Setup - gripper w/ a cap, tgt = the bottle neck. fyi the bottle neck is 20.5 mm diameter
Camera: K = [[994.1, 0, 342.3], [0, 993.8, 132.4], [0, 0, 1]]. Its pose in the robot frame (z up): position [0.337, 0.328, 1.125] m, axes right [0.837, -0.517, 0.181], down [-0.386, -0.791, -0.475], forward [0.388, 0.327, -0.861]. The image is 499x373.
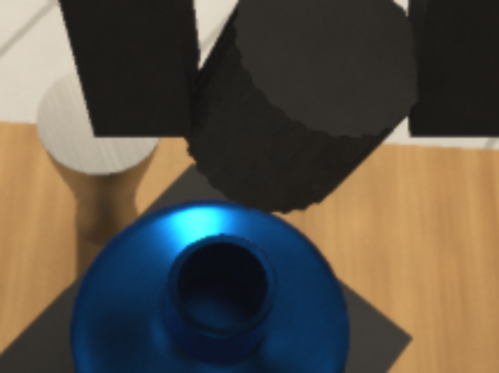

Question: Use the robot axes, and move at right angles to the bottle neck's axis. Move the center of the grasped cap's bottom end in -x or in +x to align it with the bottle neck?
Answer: -x
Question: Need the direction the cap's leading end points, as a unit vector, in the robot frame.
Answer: [-0.17, 0.12, -0.98]
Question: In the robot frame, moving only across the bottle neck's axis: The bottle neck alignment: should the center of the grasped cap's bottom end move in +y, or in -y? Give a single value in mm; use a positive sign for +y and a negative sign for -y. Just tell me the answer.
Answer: -6.3
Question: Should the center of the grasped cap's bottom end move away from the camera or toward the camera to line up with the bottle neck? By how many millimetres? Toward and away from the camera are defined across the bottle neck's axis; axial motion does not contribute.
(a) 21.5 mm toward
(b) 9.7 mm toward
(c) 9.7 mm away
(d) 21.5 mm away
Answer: b
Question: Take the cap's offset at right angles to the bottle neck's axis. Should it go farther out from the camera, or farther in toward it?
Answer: Farther in toward the camera, 9.7 mm.
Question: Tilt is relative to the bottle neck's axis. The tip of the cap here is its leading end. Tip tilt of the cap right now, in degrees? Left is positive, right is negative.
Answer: +12.3°
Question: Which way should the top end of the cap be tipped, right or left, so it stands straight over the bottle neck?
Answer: It should be tipped left.
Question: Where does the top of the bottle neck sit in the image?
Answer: x=223, y=283
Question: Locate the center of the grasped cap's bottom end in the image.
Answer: x=268, y=131
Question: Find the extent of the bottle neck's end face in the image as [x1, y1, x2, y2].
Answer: [169, 234, 275, 335]
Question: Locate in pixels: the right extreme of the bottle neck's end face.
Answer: x=274, y=295
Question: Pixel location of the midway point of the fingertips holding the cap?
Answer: x=301, y=95
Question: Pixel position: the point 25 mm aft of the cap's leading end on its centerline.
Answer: x=329, y=50
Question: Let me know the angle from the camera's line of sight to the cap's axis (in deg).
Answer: 32.8°
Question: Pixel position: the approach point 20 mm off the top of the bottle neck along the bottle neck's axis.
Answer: x=232, y=242
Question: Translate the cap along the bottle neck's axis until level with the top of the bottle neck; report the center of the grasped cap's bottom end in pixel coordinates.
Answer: x=242, y=238
